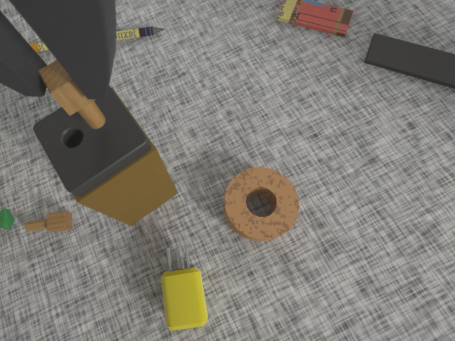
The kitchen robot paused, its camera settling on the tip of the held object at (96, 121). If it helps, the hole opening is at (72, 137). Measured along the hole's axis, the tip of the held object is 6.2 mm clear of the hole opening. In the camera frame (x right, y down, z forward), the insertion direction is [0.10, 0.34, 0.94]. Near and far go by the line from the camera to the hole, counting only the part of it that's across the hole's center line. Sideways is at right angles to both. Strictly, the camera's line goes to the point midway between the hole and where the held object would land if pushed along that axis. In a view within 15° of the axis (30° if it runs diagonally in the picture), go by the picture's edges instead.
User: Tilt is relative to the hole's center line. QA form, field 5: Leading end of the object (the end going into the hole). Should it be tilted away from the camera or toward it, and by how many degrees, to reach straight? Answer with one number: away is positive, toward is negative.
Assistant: 5°
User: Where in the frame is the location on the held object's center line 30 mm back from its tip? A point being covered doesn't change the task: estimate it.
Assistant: (65, 80)
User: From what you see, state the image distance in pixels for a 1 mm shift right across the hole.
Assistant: 2.1
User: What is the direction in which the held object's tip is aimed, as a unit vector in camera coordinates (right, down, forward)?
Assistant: [0.14, 0.41, 0.90]
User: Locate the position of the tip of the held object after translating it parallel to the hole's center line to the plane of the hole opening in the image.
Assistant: (101, 126)
